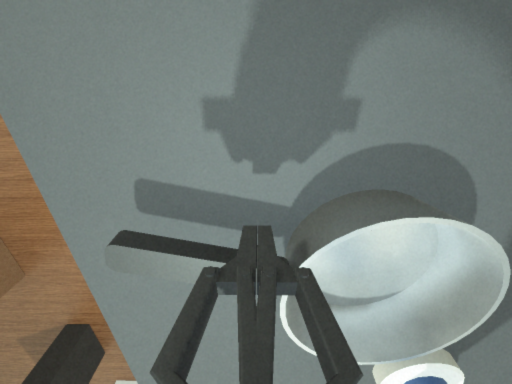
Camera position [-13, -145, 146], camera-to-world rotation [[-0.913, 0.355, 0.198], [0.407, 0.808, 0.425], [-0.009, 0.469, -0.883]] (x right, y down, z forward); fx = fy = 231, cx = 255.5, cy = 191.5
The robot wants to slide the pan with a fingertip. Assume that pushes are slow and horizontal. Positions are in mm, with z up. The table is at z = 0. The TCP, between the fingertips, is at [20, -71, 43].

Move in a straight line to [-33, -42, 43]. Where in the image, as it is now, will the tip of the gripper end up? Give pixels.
[363, 239]

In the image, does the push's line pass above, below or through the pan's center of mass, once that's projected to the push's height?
Above it

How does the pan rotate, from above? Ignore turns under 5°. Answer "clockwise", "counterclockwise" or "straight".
clockwise

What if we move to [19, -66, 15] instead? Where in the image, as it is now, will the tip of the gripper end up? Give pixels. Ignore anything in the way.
[261, 211]

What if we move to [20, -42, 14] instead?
[273, 236]

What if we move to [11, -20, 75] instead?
[314, 338]

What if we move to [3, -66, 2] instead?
[282, 194]

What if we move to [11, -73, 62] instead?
[273, 249]
